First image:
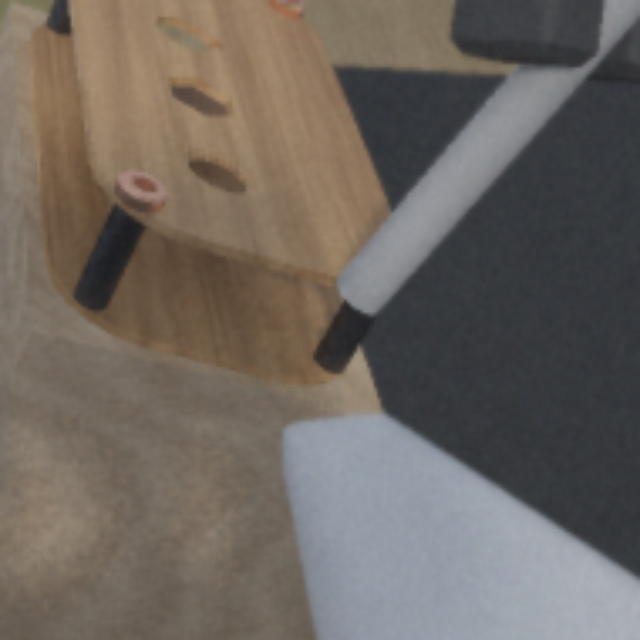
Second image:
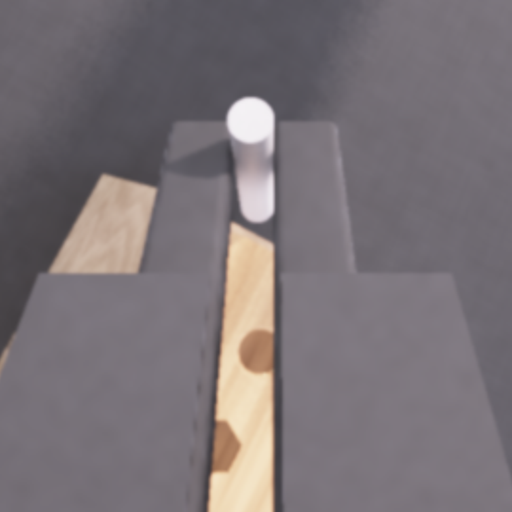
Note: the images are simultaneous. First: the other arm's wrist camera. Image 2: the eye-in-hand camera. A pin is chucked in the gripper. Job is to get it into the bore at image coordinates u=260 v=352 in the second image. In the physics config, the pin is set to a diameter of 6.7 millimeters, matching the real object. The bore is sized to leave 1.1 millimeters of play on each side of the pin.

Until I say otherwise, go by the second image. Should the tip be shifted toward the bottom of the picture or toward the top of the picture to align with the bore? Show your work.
Tip at (257, 205), bore at (260, 352)
Gap along the axis ≈ 2.4 mm
Pushed straight in, it lands at (256, 206)
Its miss has a component of 145.6 px toward the top of the picture
Scale that way ≈ 5.0 px/mm
Offset = 145.6 / 5.0 = 29.1 mm
=> Down
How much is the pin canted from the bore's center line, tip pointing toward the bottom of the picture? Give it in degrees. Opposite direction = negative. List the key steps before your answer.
Tip at (257, 205)
50 mm back along its center line: (252, 145)
If it were straight, that would be at (280, 189)
The difference has a component of 44.1 px toward the top of the picture
At about 6.26 px/mm, that's 44.1 / 6.26 = 7.0 mm
Its rear end leans asin(7.0 / 50) = 8° that way, so its tip points toward the bottom of the picture
=> 8
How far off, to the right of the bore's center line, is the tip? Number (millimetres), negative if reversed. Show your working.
Tip at (257, 205), bore at (260, 352)
Gap along the axis ≈ 2.4 mm
Pushed straight in, it lands at (256, 206)
Its miss has a component of 4.2 px left
Scale that way ≈ 4.86 px/mm
Offset = 4.2 / 4.86 = 0.9 mm
=> -0.9
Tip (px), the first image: (358, 294)
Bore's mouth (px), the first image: (220, 170)
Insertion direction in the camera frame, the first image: [-0.40, 0.78, 0.47]
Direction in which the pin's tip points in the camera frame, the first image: [-0.54, 0.69, 0.49]
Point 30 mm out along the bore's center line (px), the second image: (273, 366)
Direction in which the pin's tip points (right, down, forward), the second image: [0.00, 0.35, 0.94]
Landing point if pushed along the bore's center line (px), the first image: (349, 308)
